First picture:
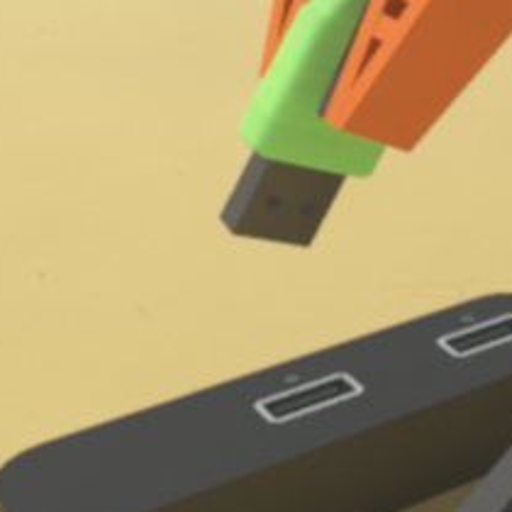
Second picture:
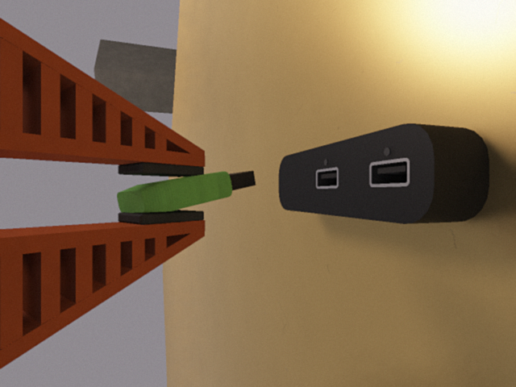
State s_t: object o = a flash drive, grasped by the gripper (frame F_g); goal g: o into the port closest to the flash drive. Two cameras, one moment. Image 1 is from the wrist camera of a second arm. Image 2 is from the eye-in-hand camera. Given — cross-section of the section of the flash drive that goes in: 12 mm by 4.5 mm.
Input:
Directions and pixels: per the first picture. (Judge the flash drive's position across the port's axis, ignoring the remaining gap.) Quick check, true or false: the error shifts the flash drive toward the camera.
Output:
True
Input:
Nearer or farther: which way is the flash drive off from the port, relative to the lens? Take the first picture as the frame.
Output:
Nearer
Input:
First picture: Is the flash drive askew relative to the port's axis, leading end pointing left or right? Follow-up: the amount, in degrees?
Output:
Left, 29°
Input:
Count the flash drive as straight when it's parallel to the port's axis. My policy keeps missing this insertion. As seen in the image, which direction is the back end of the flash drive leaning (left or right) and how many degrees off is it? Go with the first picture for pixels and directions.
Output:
Right, 29 degrees
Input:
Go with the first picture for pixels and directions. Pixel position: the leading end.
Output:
(264, 233)
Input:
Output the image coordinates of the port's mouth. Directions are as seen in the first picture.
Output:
(309, 397)
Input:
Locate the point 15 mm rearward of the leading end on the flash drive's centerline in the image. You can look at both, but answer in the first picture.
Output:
(315, 136)
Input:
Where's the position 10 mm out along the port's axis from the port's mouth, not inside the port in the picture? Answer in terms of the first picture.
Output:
(305, 334)
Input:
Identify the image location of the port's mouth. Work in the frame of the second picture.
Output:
(326, 178)
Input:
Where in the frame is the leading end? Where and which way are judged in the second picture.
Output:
(241, 179)
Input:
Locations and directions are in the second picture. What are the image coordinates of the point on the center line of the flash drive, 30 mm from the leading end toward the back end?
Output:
(154, 197)
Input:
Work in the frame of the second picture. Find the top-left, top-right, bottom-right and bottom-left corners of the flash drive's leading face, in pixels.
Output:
(228, 173), (254, 170), (256, 185), (230, 187)
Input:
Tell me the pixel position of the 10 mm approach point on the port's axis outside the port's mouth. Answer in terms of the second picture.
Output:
(298, 178)
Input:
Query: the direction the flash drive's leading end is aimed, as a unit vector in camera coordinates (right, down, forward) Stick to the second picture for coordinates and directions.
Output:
[0.69, -0.18, 0.70]
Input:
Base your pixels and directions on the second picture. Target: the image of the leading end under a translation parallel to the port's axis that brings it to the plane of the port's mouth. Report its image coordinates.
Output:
(319, 180)
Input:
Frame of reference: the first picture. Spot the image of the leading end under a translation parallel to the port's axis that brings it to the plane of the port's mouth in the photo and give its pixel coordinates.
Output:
(277, 410)
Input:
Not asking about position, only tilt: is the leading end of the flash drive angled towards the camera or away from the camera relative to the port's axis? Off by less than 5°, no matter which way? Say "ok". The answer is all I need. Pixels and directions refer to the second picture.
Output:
Away
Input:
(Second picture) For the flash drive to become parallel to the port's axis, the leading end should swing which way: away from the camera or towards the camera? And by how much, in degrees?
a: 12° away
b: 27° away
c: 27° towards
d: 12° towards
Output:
c
